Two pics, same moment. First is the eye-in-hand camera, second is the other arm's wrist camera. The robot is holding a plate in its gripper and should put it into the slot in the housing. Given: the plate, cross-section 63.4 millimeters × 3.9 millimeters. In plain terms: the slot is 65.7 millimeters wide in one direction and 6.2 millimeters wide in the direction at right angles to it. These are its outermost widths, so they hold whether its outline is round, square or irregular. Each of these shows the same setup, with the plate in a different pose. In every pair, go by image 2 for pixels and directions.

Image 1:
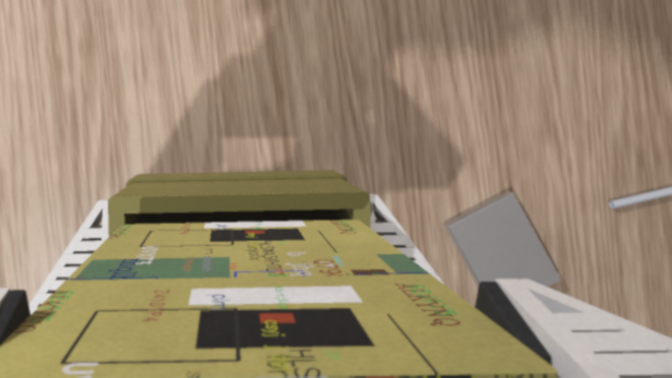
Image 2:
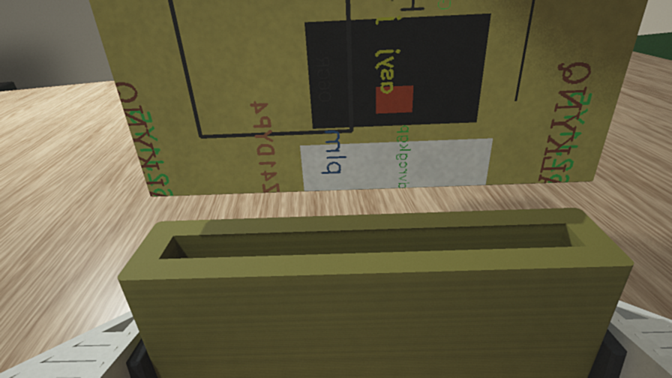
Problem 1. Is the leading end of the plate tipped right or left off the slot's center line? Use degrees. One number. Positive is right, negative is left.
0
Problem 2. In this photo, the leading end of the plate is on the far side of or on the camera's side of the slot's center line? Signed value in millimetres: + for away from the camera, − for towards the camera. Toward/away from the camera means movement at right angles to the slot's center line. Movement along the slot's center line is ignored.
0.0
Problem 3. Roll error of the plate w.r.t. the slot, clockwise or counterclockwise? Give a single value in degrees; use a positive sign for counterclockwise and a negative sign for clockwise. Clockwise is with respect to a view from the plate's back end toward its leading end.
0
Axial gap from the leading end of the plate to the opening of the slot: 10.4 mm

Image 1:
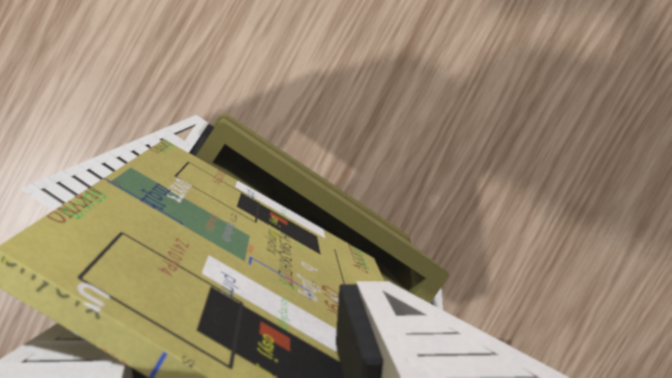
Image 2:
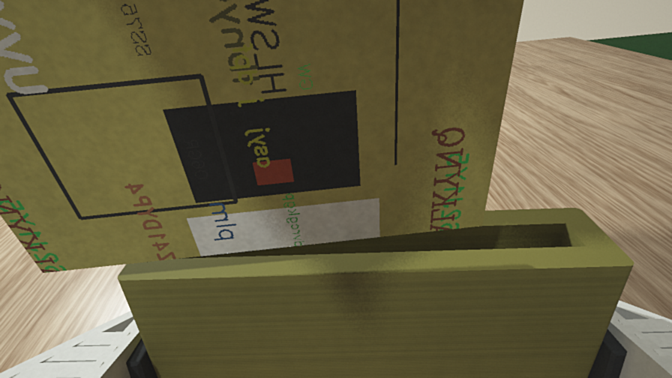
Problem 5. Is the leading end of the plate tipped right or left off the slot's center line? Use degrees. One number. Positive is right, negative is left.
2
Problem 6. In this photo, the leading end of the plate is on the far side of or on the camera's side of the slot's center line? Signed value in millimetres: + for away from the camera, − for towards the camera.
-2.7
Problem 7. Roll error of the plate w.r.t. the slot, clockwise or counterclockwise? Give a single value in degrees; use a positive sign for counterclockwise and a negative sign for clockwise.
4
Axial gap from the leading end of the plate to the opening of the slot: 3.6 mm

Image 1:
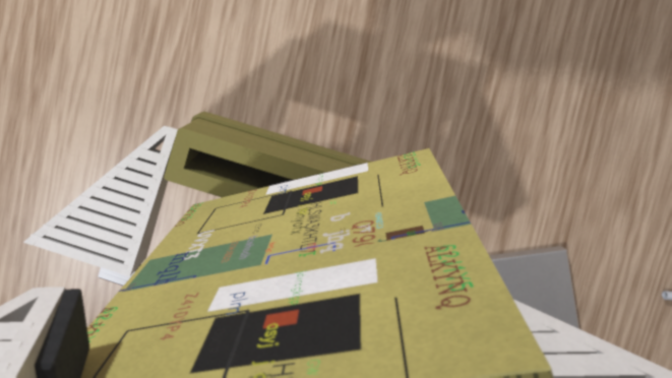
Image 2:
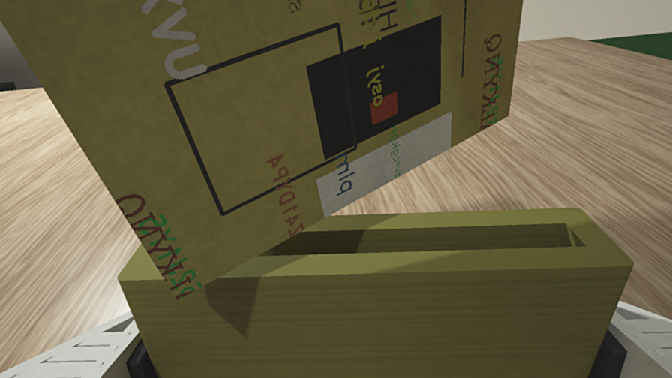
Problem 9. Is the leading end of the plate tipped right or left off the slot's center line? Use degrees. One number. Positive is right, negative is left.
6
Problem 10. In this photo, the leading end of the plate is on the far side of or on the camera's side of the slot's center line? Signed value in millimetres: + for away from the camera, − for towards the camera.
4.0
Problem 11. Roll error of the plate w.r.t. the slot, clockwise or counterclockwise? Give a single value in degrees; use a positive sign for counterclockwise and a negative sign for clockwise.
33
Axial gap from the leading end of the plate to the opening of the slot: 7.7 mm
